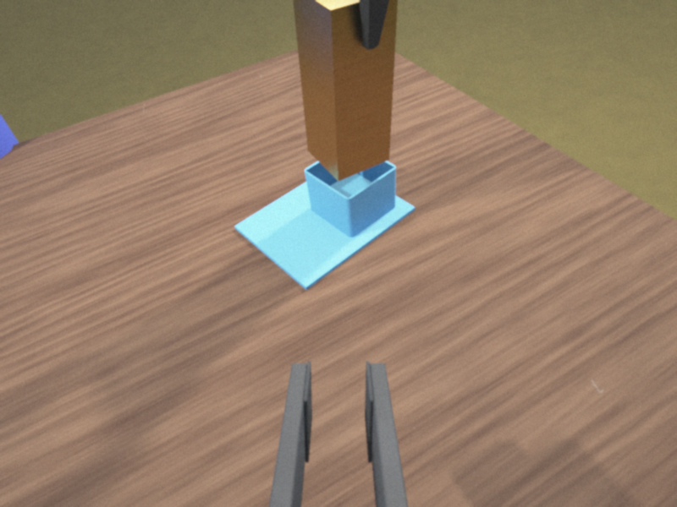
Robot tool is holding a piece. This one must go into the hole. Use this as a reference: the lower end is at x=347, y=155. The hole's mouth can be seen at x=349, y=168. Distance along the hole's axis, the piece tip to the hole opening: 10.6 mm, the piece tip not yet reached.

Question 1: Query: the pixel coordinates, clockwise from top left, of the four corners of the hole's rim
x=305, y=170, x=351, y=142, x=394, y=167, x=348, y=198
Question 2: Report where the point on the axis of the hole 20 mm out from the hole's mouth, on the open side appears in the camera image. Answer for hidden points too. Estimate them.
x=347, y=142
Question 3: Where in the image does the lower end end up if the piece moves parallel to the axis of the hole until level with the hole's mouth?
x=349, y=169
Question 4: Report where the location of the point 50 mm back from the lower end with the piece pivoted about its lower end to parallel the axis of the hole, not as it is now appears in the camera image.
x=341, y=78
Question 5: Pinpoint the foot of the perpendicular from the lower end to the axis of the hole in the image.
x=348, y=154
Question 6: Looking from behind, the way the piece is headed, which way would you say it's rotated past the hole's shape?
Clockwise.
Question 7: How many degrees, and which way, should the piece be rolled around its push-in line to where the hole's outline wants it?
10° counterclockwise.
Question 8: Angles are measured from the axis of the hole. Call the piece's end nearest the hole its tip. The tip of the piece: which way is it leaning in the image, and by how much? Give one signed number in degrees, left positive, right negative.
3°
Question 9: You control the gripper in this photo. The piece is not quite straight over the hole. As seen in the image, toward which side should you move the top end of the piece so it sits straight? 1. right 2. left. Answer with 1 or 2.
2
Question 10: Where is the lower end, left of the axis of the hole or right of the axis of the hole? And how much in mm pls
Left, 0.4 mm
